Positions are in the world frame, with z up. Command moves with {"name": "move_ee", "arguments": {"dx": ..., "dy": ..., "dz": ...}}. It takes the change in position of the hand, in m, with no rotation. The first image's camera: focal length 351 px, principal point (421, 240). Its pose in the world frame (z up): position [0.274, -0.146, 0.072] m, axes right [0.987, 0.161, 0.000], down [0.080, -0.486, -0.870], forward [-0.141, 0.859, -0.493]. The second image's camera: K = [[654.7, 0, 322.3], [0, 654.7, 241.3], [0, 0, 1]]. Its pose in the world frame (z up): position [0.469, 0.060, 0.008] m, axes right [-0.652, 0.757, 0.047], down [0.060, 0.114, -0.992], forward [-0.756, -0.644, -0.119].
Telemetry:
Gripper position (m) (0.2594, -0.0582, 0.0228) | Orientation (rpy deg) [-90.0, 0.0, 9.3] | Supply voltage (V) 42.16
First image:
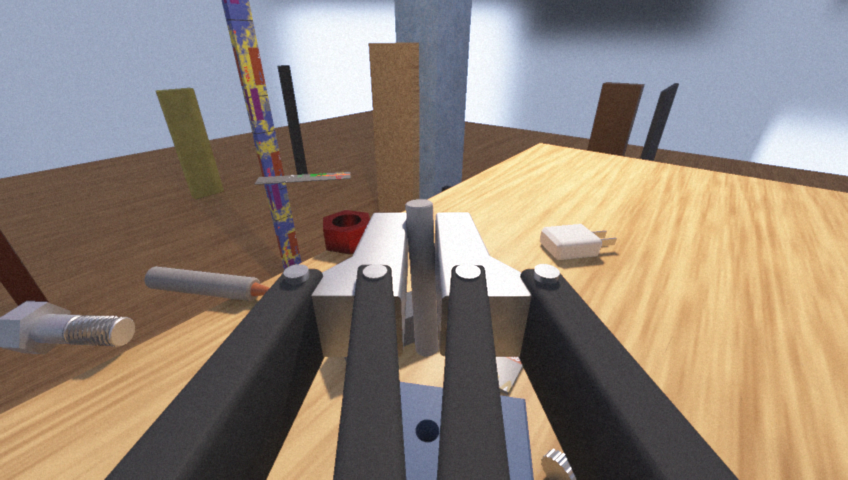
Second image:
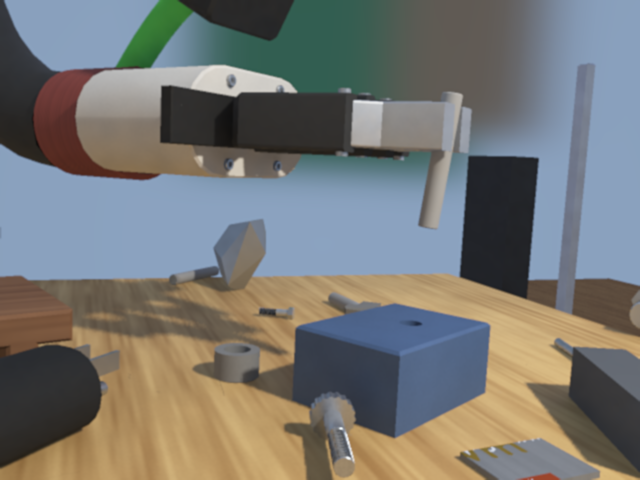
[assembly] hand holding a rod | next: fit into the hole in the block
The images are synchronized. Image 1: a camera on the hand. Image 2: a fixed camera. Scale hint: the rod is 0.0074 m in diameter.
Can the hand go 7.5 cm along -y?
{"name": "move_ee", "arguments": {"dx": 0.0000, "dy": -0.0750, "dz": 0.0000}}

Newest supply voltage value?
42.16 V
